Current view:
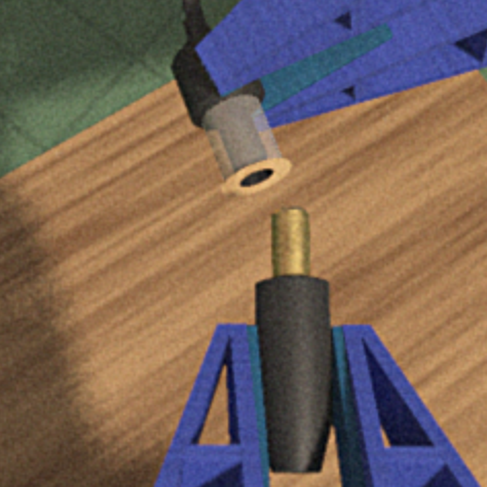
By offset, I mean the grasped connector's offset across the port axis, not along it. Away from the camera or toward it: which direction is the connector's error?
Toward the camera.
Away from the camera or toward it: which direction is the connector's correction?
Away from the camera.
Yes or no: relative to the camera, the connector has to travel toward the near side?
No
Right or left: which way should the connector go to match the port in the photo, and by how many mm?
Left, 2.8 mm
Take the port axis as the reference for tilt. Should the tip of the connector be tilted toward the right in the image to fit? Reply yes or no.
no
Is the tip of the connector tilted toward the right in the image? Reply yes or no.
yes
